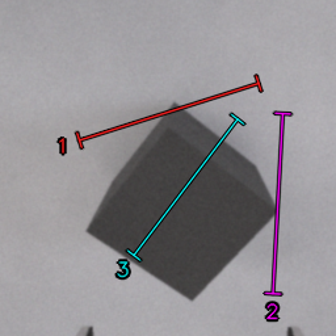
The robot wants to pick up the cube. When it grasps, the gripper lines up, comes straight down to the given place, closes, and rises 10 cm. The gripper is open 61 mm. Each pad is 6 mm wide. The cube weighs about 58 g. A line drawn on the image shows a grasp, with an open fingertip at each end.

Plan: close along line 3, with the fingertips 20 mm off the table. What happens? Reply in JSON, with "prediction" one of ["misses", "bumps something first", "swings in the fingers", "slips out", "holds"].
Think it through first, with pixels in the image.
Open fingertips: [133, 255] and [237, 119]
Way in: clear.
The fingers overlap it by 20 mm from their tips.
Width at the pads: 39 mm
Once gripped, the pads press on it head-on.
Weight: about 58 g
Center of mass: [182, 193], 1 mm horizontally from the middle of where it's gripped
The pads can hold that.
Answer: {"prediction": "holds"}
